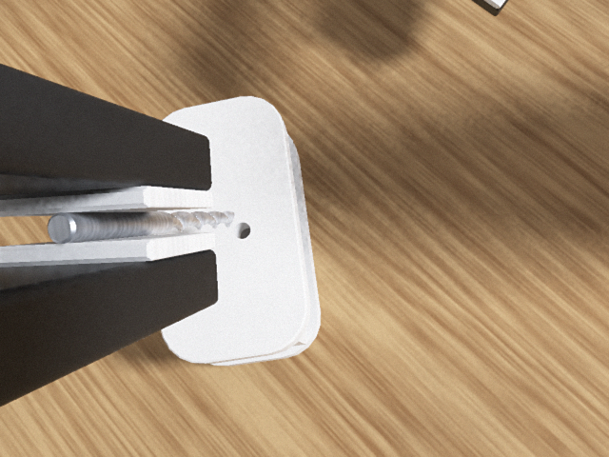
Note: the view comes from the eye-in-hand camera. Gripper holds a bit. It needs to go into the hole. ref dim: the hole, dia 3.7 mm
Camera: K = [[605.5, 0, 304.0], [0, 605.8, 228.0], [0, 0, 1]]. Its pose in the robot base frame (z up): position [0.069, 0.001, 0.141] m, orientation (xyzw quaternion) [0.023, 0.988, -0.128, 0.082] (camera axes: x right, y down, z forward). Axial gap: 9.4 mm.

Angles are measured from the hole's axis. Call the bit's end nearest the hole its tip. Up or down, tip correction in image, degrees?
Down 16°

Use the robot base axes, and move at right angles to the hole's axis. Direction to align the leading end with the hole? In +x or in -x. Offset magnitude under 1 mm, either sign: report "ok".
ok

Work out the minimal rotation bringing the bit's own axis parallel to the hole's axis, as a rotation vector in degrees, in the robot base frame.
[16, -1, 0]

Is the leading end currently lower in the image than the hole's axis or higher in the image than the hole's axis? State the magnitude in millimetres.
0 mm

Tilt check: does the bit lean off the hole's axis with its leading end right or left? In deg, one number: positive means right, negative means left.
+1

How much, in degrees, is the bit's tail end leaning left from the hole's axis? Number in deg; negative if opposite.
+1

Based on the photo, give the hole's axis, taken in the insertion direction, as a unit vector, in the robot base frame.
[0.00, 0.00, -1.00]

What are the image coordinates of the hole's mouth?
x=242, y=230

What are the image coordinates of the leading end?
x=229, y=219

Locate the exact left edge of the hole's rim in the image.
x=234, y=230

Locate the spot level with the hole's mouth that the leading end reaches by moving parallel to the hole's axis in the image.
x=242, y=230

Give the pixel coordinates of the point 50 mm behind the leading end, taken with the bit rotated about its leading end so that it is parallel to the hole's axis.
x=110, y=109
